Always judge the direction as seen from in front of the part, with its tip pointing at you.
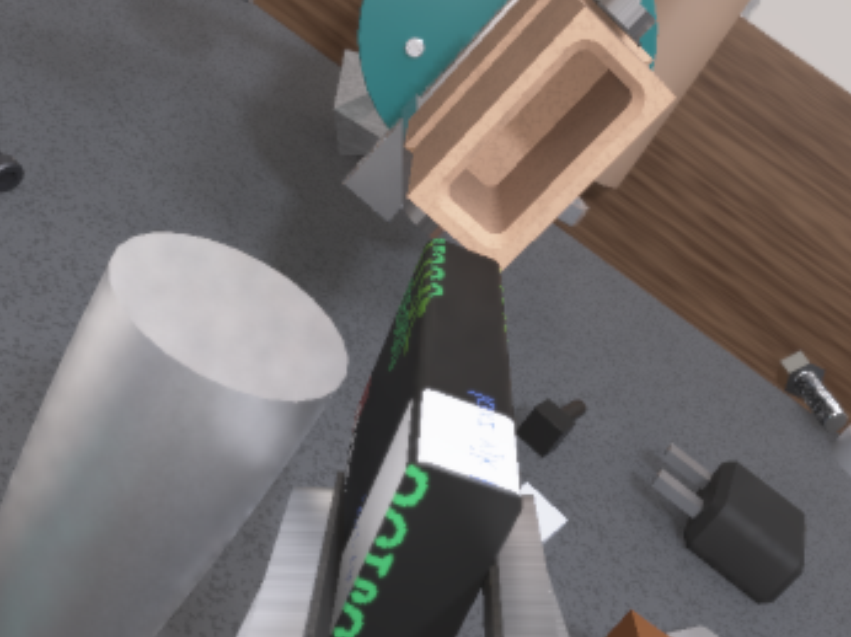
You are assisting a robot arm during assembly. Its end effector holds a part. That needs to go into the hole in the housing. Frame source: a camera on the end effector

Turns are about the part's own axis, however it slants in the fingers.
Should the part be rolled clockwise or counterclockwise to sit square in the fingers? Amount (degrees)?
clockwise, 20°

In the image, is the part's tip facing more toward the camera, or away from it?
away
